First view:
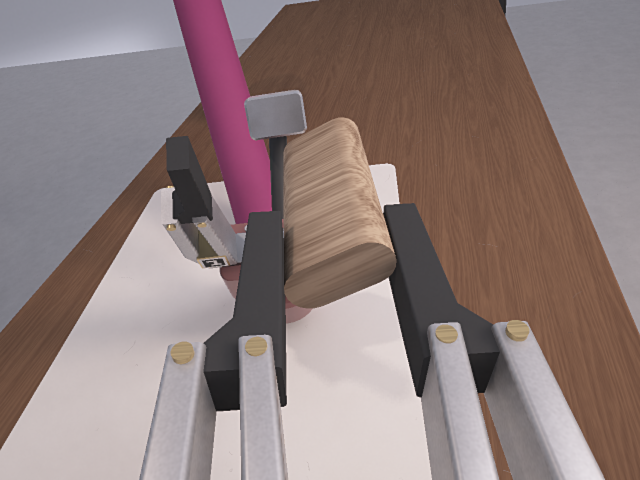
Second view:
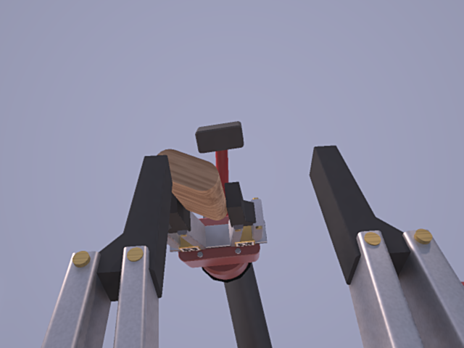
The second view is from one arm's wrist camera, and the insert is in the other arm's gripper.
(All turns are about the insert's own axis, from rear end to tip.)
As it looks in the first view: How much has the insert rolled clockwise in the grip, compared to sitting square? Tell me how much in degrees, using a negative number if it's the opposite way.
-26
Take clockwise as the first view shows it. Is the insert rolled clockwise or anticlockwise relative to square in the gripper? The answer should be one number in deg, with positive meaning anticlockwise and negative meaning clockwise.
26
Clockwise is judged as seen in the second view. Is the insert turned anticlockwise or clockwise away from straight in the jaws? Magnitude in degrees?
26° clockwise
